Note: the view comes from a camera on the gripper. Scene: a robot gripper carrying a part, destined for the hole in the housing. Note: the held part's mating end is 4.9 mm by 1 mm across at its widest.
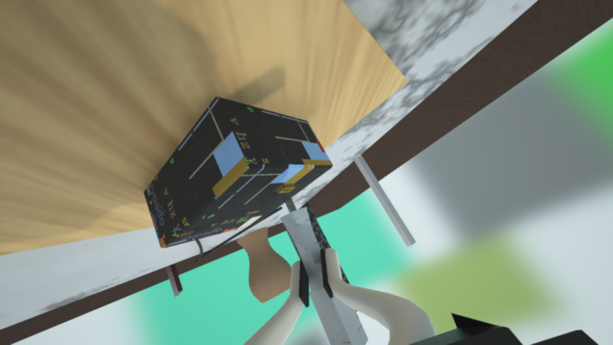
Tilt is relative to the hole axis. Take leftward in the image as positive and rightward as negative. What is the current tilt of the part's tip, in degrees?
-2.8°

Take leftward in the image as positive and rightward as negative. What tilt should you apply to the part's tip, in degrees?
2.8°

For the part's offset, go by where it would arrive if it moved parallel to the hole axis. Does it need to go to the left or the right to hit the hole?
right

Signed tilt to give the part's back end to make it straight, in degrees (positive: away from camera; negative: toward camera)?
-6.1°

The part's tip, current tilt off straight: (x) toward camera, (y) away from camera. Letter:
x
